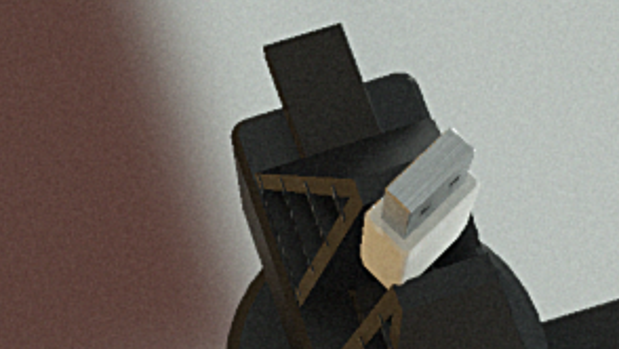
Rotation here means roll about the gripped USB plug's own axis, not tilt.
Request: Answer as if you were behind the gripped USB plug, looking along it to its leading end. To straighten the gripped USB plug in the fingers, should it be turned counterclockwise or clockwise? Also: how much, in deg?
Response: 25.9° counterclockwise

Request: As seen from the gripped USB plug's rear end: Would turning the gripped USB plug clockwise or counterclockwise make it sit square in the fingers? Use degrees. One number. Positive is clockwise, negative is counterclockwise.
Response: -25.9
